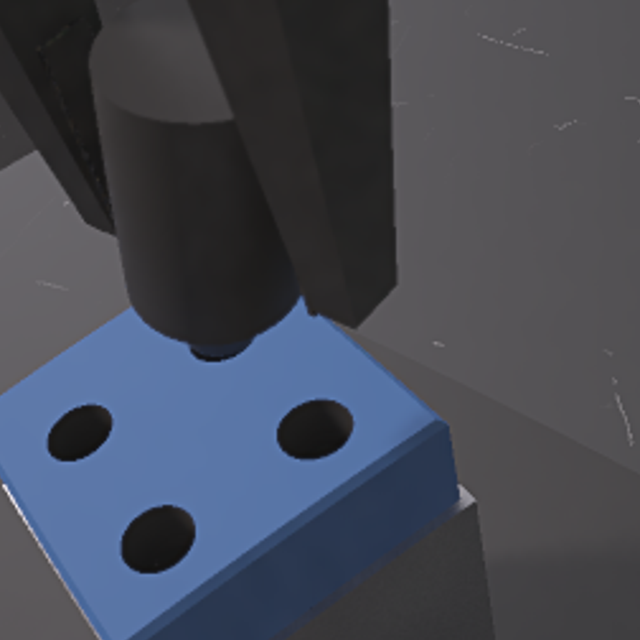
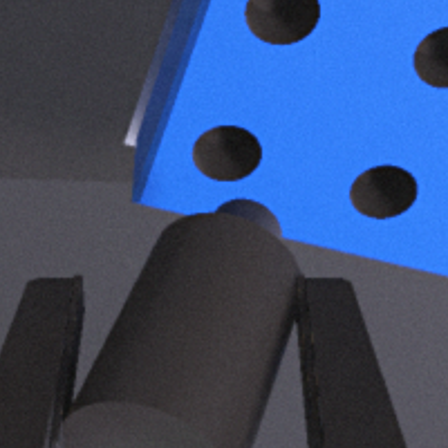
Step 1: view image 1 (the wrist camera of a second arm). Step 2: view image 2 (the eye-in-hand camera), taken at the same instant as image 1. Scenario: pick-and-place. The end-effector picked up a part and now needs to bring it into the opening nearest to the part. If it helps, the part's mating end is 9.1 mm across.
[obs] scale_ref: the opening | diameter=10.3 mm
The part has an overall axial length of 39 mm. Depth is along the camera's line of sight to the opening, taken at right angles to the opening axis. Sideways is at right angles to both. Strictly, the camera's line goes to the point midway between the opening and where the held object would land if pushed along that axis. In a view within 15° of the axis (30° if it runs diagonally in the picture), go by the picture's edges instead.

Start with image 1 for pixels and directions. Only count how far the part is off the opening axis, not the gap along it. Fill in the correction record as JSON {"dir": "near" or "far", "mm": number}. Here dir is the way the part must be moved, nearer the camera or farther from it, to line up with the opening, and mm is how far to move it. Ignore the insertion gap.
{"dir": "far", "mm": 2.1}
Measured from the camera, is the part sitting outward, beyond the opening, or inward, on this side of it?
Inward
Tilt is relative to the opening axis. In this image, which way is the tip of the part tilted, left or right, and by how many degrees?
Left, 10.3 degrees
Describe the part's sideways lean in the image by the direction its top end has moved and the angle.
Right, 10.3°
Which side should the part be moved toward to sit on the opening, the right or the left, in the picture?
right
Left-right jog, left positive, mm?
-6.5 mm
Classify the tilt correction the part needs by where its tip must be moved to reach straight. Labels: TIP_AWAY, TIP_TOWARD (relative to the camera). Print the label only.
TIP_TOWARD
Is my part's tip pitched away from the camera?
Yes.
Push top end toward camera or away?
away
